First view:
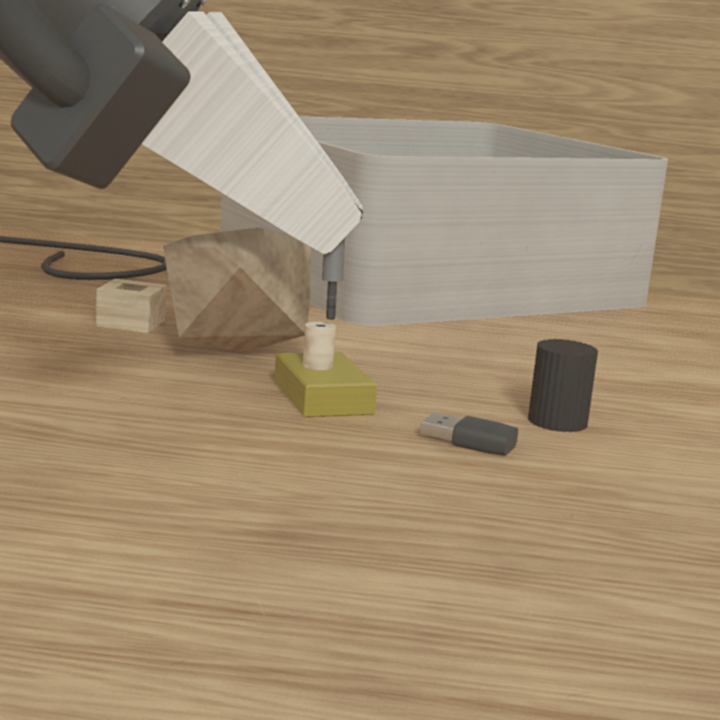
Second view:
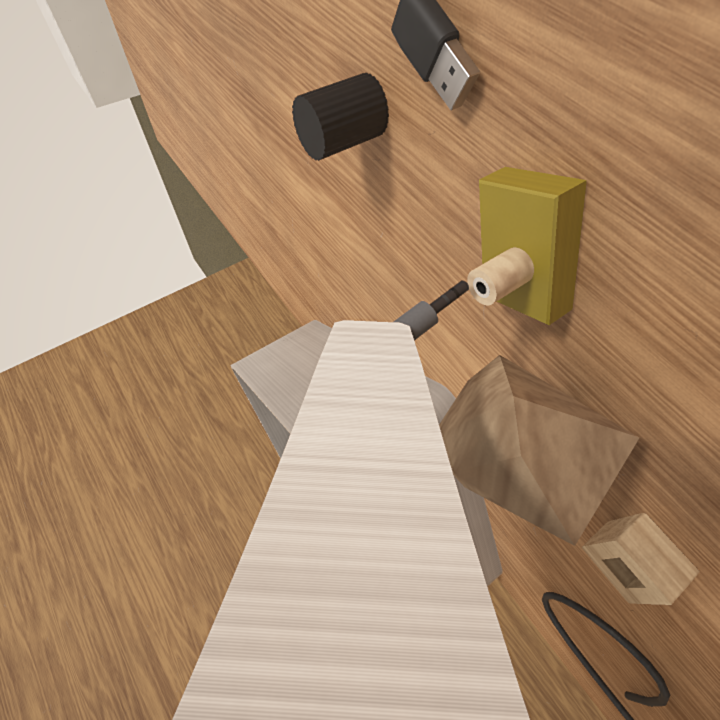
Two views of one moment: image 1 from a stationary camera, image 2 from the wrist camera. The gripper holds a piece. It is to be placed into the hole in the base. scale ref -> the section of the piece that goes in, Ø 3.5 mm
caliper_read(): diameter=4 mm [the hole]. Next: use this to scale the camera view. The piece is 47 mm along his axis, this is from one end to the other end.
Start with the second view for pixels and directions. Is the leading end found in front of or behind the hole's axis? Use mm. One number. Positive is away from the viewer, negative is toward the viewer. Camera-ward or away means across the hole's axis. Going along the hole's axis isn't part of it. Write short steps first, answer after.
The second view: leading end at (466, 284), hole at (481, 287)
The first view: leading end at (330, 319), hole at (320, 325)
Let g be the gap along the axis, d the offset away from the second view's camera, and s the offset downward in the second view
s ≈ -3.0 mm
In the second view it looks 3.1 mm out along the axis: 0.8 g + 0.59 d + 0.01 s = 3.1
In the first view it looks 3.4 mm across the axis (right is positive): 0.52 d - 0.86 s = 3.4
Solving: g = 2.7 mm, d = 1.6 mm
Final answer: +1.6
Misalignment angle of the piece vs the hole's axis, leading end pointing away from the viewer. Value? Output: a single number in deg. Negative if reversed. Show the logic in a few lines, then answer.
If it were straight, the piece would be seen about 55° from end-on
It's seen about 62° from end-on
Its tail end leans 62 - 55 = 7° away from the viewer, so its leading end points toward the viewer
Final answer: -7
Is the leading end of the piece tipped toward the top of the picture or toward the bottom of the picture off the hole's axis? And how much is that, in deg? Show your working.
Leading end at (466, 284)
10 mm back along its center line: (439, 304)
If it were straight, that would be at (439, 300)
The difference has a component of 3.6 px toward the bottom of the picture
At about 3.61 px/mm, that's 3.6 / 3.61 = 1.0 mm
Its tail end leans asin(1.0 / 10) = 6° that way, so its leading end points toward the top of the picture
Final answer: 6° up
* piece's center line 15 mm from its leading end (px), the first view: (332, 277)
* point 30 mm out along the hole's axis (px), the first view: (326, 243)
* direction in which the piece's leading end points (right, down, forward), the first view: [-0.05, 0.99, 0.13]
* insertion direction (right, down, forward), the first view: [-0.08, 0.96, 0.28]
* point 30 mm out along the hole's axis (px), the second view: (397, 338)
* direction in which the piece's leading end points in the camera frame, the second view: [0.78, -0.59, 0.21]
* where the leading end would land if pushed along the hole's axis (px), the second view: (472, 280)
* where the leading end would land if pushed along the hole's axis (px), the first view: (330, 326)
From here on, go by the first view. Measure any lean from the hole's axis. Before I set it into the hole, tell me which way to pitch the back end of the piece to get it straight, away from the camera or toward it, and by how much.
Toward the camera by 9°
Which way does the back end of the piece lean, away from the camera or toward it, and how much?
Away from the camera, 9 degrees.
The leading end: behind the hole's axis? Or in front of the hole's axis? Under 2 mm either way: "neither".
neither
